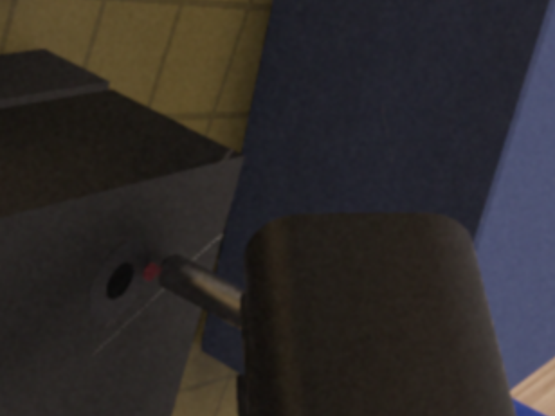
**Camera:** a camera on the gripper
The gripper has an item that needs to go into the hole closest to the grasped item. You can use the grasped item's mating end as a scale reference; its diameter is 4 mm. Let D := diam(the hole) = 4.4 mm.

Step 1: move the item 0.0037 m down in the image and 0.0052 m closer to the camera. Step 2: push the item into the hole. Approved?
Not yet. Swing the item's tail end 2° closer to the camera, pivoting on its leading end. Then make that move, and push it straight in.
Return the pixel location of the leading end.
[165, 268]
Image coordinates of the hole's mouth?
[119, 280]
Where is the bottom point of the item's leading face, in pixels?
[159, 279]
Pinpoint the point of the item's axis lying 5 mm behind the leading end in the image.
[202, 287]
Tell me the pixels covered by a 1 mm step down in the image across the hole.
9.5
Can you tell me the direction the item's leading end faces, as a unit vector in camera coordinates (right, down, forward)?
[-0.77, -0.44, 0.45]
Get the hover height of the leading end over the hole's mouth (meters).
0.0011 m
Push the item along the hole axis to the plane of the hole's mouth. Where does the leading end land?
[157, 263]
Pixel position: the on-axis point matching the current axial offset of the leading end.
[127, 285]
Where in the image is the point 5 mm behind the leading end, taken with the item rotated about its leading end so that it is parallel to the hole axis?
[201, 288]
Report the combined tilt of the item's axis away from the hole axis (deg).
2°
